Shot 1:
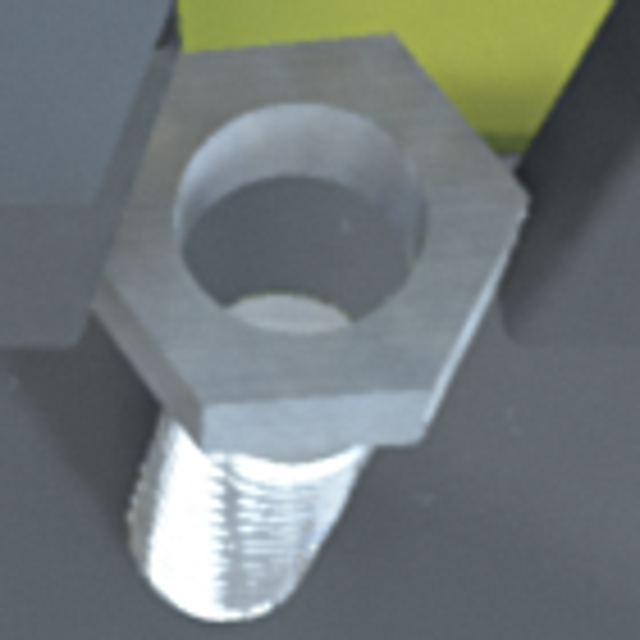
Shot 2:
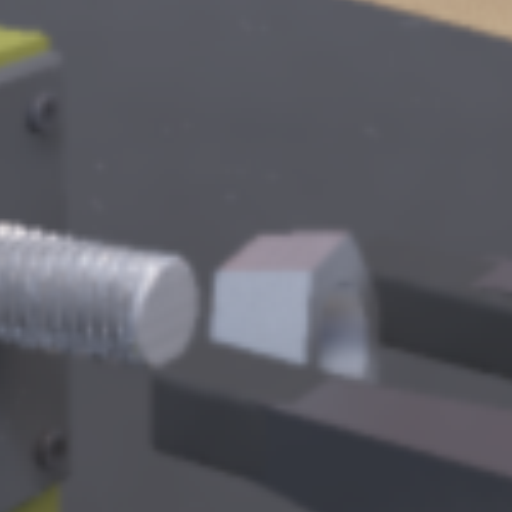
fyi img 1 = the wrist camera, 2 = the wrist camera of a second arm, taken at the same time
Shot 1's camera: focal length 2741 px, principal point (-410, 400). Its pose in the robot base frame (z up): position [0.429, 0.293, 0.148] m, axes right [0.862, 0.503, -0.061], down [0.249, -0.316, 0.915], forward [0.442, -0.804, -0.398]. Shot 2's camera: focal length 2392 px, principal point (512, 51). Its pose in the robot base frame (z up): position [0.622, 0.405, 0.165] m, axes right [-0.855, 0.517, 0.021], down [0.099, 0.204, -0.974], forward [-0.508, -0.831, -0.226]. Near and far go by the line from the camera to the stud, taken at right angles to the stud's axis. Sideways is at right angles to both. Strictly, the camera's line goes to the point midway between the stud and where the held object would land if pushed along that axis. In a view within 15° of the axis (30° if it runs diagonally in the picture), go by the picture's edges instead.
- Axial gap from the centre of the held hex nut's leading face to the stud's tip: 9.0 mm
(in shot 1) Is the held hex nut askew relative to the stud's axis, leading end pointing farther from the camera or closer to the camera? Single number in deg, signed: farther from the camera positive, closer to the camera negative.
10
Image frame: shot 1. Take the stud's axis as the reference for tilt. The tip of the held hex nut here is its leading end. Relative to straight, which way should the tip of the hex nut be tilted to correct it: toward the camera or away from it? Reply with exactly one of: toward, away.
toward
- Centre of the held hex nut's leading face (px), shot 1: (292, 281)
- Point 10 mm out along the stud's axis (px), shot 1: (319, 304)
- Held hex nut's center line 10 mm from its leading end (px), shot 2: (341, 342)
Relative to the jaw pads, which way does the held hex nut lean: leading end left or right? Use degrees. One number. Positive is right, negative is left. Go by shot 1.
12
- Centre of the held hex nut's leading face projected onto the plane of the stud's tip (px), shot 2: (174, 328)
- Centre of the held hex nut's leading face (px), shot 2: (250, 342)
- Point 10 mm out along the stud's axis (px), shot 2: (252, 330)
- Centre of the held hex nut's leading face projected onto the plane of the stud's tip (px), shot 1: (264, 350)
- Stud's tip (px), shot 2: (168, 314)
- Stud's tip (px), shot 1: (286, 380)
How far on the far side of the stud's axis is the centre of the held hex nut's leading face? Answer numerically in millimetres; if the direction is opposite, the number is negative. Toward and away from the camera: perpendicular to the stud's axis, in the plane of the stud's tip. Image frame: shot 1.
1.3
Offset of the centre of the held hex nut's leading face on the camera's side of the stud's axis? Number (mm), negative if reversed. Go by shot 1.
-1.3
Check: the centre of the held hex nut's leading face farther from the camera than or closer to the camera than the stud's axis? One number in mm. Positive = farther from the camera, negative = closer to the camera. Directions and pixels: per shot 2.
1.8
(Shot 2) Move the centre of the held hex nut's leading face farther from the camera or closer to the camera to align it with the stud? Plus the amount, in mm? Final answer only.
1.8 mm closer
